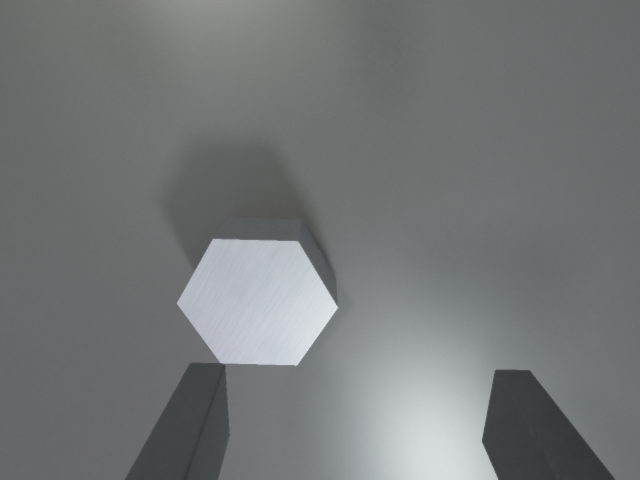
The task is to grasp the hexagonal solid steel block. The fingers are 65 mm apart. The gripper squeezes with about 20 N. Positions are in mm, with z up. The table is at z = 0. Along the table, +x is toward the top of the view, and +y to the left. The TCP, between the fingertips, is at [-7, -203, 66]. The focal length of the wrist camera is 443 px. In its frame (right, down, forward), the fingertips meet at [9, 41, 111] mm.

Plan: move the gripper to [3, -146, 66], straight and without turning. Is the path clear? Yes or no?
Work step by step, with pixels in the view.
Path of the gripper's tip: [357, 404] to [123, 369]
Height above the table: 66 mm to 66 mm
Nothing is in the way.
Answer: Yes

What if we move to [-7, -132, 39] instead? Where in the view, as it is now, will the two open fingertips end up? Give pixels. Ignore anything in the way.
[15, 340] and [226, 345]

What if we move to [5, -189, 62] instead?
[169, 349] and [431, 354]

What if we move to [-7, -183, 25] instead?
[191, 318] and [384, 322]

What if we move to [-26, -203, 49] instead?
[243, 411] and [459, 416]
